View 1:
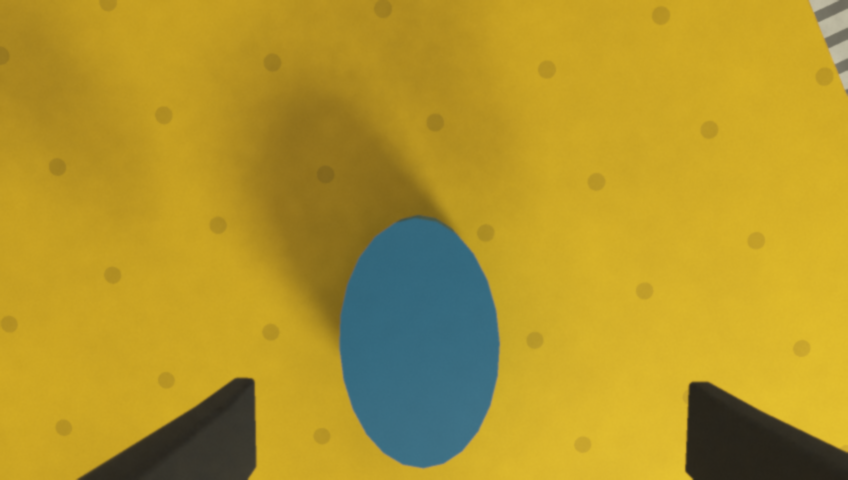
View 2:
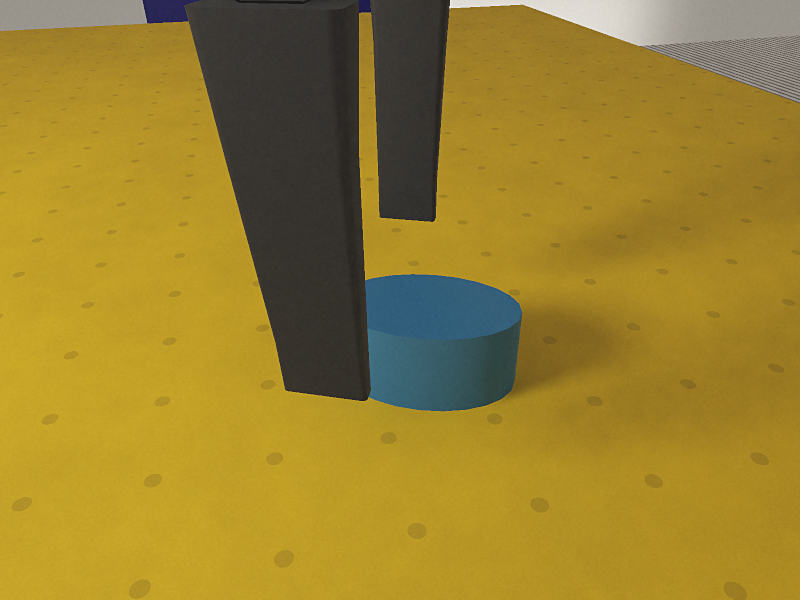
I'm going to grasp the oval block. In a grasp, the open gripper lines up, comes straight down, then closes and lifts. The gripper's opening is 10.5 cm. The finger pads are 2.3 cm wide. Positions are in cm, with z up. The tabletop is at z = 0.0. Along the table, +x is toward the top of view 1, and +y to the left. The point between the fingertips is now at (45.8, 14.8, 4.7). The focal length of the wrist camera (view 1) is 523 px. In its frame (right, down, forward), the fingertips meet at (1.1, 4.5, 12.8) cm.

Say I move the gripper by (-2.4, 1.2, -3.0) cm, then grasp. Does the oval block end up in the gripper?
No

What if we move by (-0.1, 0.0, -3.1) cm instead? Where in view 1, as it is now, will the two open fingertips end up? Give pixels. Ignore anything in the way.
(289, 383) and (636, 386)

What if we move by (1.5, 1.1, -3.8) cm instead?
(261, 325) and (594, 328)
